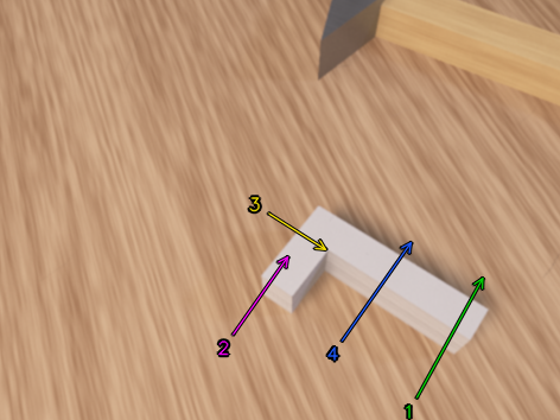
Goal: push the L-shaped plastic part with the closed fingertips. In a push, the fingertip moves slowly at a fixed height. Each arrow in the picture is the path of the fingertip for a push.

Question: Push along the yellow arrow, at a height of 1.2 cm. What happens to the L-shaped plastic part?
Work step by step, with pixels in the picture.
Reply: The push goes from [268, 213] to [325, 249].
In the picture, it goes mostly right.
The center of mass is at [363, 277].
The push's line passes through the center of mass.
Pushing right, through the center of mass, slides it with almost no turn.
Answer: It slides along with almost no turn.
